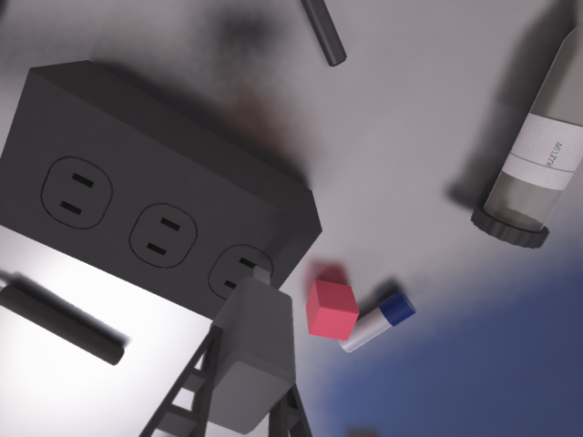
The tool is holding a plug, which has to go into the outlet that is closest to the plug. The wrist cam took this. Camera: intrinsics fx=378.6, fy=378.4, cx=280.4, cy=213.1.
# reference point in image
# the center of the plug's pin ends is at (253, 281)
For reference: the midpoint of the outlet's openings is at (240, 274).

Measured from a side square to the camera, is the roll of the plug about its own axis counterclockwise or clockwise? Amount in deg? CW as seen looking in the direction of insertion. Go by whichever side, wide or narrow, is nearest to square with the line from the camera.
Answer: Clockwise, 25°
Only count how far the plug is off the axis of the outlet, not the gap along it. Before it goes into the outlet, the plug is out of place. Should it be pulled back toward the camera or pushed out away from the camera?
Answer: Pushed out
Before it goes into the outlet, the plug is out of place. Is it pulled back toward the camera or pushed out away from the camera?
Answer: Pulled back
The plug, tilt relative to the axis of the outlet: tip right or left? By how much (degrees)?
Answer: Right, 1°
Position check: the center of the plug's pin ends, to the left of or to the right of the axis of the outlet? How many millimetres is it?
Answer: Right, 5.4 mm
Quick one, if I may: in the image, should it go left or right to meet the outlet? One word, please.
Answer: left
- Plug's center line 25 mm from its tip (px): (249, 327)
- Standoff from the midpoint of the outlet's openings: 9.9 mm
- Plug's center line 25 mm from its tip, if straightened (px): (250, 327)
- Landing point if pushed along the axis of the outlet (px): (254, 267)
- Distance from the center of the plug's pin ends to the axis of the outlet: 6.9 mm
